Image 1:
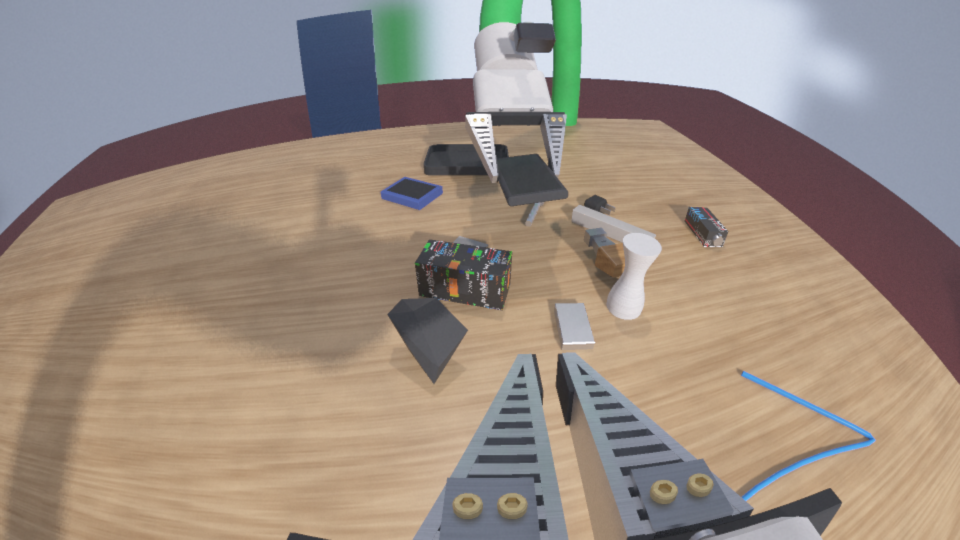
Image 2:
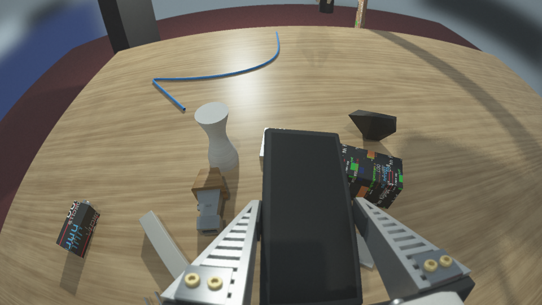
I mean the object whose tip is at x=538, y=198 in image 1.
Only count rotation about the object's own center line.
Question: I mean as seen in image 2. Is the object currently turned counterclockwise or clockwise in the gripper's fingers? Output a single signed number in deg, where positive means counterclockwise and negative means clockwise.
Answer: -6.7

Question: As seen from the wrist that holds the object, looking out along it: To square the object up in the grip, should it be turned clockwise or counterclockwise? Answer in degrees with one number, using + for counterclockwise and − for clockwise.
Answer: 6.7

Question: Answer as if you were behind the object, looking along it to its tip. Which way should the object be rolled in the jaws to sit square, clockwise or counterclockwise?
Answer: Counterclockwise
